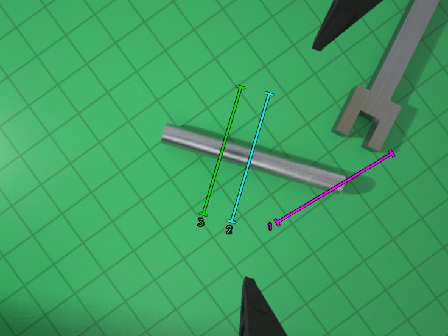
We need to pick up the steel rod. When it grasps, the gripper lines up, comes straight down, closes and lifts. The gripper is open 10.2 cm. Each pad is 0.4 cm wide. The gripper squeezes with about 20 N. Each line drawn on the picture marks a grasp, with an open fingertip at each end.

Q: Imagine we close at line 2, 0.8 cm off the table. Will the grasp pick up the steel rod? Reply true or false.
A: true
